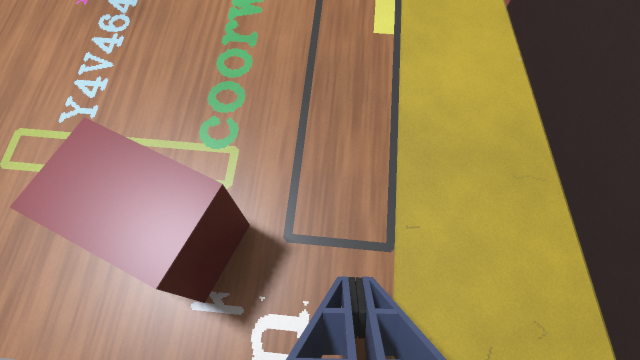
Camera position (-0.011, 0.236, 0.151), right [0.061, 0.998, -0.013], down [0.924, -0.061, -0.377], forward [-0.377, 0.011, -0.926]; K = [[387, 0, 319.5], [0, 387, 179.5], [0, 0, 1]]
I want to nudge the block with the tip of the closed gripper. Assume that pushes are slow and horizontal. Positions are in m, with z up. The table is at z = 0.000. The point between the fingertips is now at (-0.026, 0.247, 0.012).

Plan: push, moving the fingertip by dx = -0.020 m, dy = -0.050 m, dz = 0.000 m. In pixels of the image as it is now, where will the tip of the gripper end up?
(213, 242)

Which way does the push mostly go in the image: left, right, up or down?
left

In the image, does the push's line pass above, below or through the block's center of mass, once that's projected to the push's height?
Through it

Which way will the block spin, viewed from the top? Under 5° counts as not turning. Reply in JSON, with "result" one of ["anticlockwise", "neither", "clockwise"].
{"result": "neither"}

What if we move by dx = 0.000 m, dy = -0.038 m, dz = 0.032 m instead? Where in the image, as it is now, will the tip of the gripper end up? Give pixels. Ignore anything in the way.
(223, 285)
